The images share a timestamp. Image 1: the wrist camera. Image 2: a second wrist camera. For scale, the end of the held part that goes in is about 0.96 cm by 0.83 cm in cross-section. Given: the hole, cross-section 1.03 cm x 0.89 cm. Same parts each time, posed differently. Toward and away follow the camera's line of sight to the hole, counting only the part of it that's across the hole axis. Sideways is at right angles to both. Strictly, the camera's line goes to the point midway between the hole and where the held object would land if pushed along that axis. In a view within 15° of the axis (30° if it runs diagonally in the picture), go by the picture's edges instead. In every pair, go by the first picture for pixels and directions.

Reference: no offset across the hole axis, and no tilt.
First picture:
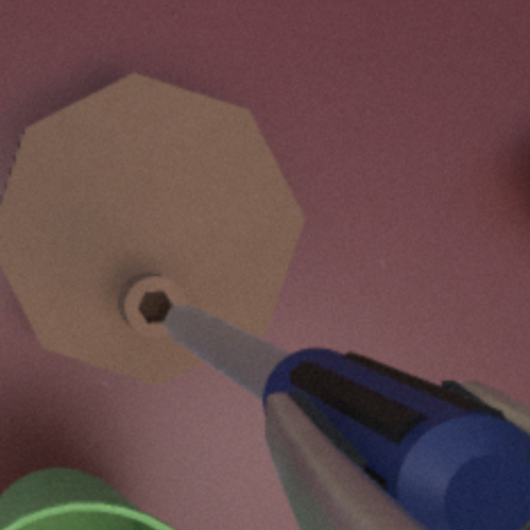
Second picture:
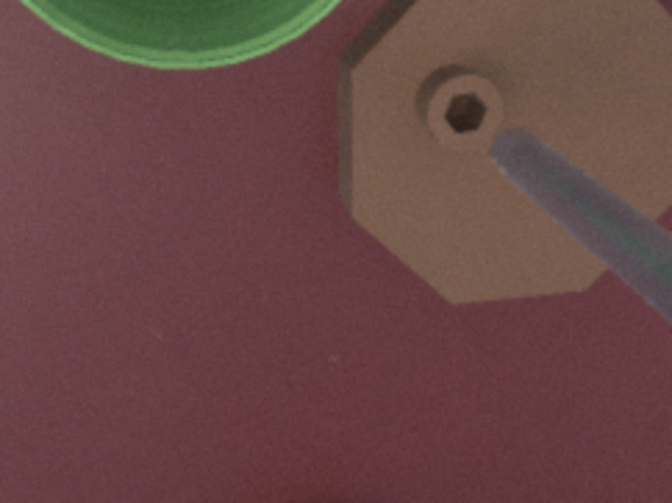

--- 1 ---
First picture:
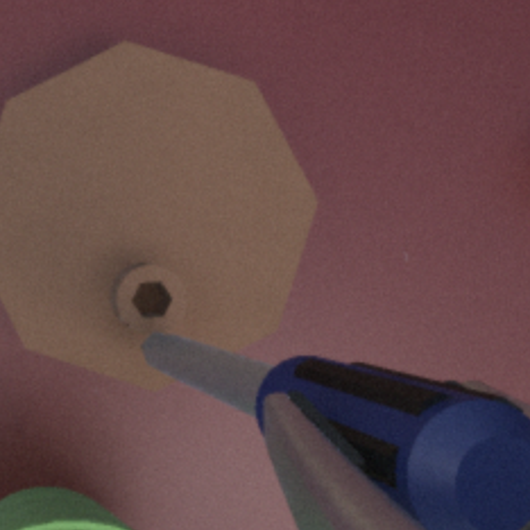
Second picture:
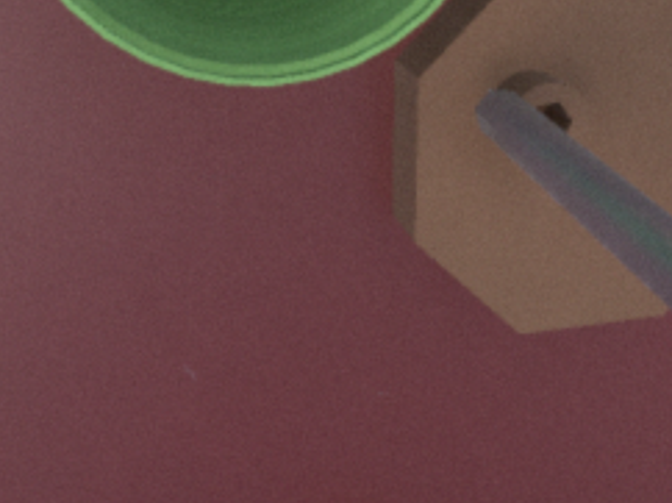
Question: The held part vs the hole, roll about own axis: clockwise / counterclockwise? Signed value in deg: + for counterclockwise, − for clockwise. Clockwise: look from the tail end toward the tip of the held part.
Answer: -16.0
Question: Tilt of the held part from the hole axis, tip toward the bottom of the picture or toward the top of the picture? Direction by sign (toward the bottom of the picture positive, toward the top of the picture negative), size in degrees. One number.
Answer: 1.7
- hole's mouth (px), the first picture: (152, 299)
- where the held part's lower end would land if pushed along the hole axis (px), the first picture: (158, 349)

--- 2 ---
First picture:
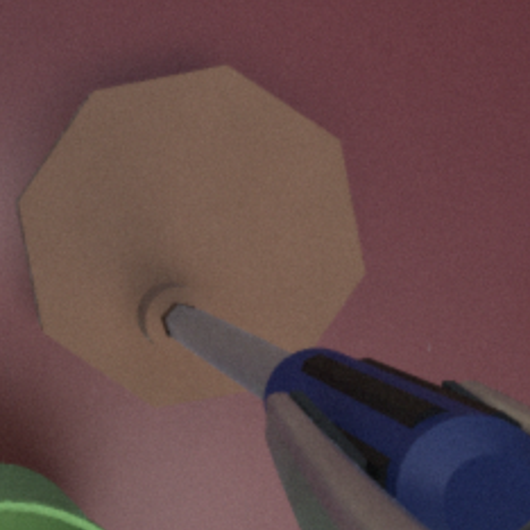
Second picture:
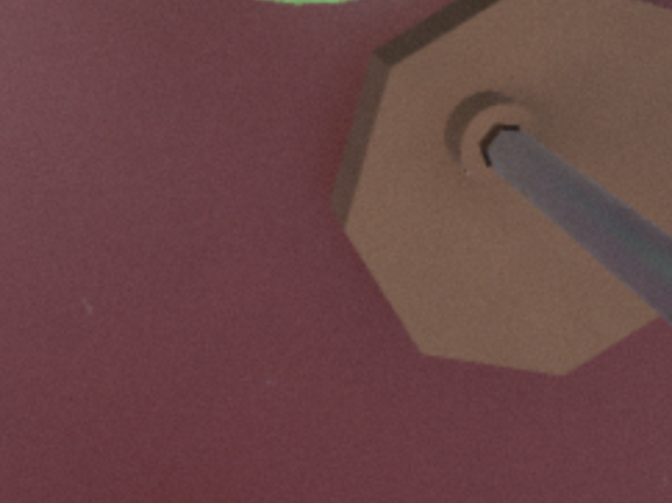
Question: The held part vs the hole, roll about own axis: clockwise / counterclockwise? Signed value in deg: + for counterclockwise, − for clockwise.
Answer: 0.0
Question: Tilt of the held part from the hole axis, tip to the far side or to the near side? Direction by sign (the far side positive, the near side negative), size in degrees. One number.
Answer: 0.2
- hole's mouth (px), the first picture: (180, 321)
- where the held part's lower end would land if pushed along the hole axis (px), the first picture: (180, 320)

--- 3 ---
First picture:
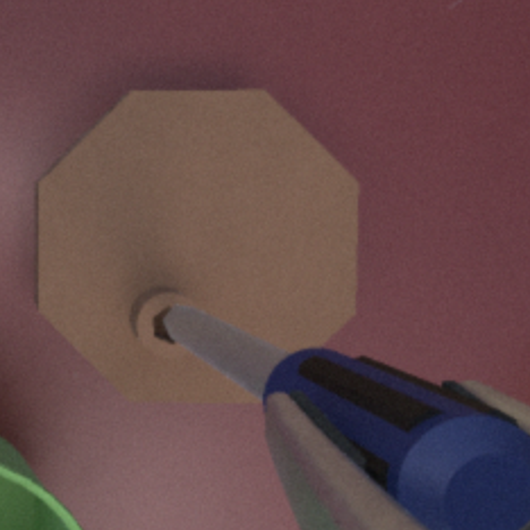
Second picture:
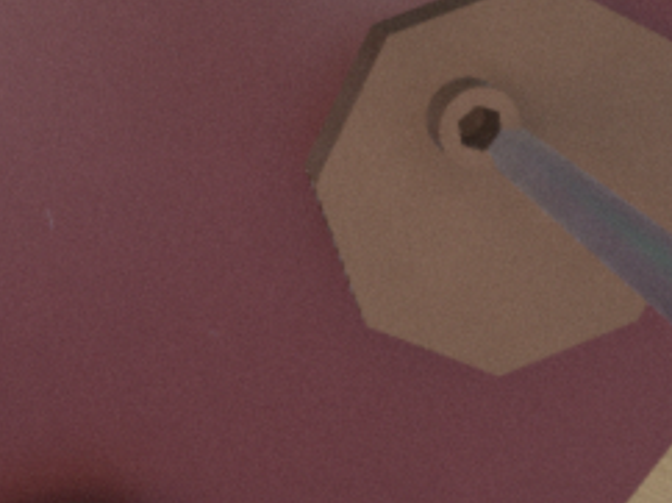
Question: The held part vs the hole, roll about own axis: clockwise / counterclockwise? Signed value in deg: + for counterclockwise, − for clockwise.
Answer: 14.9
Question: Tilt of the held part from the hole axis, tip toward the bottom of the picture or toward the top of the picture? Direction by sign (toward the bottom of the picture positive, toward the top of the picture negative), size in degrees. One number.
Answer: 2.2
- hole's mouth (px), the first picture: (170, 325)
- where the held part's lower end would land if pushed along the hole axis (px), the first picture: (171, 314)

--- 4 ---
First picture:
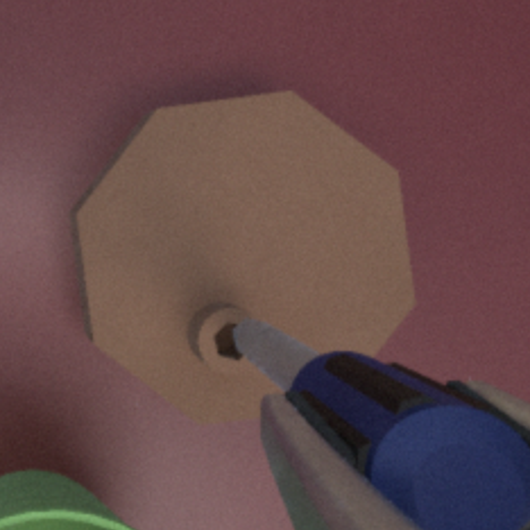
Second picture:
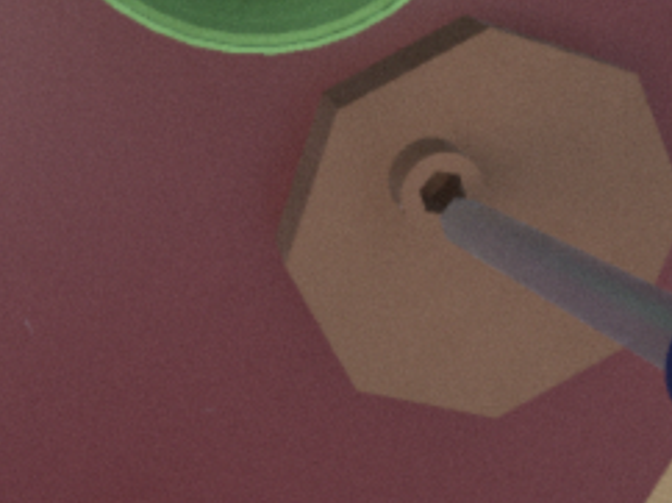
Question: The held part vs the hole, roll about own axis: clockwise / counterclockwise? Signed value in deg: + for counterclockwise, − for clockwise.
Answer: -1.6
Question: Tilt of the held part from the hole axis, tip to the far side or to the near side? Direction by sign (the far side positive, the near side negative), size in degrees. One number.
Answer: 9.3
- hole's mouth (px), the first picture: (233, 341)
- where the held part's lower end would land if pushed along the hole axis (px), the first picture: (241, 331)
